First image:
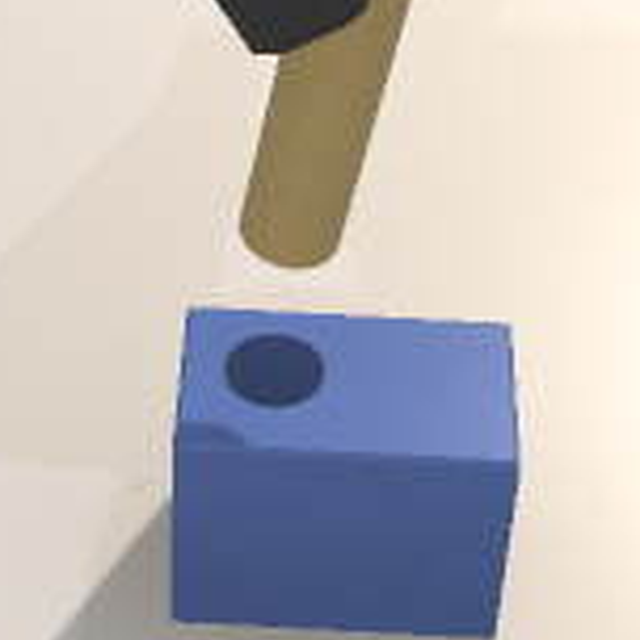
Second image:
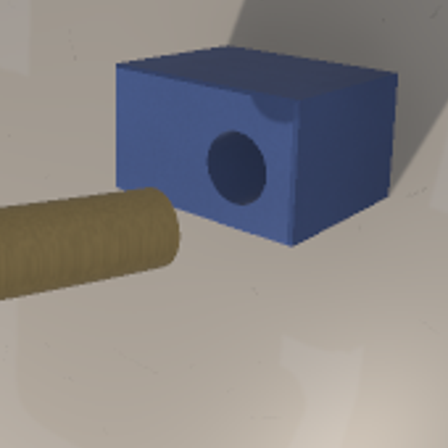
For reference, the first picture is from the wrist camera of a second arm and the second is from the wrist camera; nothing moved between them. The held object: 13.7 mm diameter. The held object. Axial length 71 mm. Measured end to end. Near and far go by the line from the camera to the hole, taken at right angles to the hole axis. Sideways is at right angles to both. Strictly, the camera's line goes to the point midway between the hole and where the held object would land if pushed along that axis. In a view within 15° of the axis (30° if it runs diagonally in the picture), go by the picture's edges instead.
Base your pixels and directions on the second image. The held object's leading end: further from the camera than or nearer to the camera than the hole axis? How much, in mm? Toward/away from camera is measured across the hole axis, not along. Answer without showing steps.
further, 3.9 mm
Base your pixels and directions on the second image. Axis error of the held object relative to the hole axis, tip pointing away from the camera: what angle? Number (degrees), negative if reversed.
-5
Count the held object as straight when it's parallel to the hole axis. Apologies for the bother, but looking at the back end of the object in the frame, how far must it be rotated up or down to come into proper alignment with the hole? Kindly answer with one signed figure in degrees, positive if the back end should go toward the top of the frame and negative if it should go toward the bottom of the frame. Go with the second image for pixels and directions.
-8°
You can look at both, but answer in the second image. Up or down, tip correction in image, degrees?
Up 8°
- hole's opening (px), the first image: [274, 370]
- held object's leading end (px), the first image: [289, 231]
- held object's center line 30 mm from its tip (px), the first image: [333, 68]
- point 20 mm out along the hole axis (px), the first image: [279, 262]
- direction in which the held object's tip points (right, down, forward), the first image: [-0.18, 0.74, 0.65]
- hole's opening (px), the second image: [236, 168]
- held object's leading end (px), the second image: [154, 227]
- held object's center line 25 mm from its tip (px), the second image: [21, 250]
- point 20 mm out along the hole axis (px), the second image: [159, 194]
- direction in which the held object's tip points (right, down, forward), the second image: [0.73, -0.01, 0.68]
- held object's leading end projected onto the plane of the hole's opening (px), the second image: [230, 198]
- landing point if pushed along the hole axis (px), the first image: [284, 338]
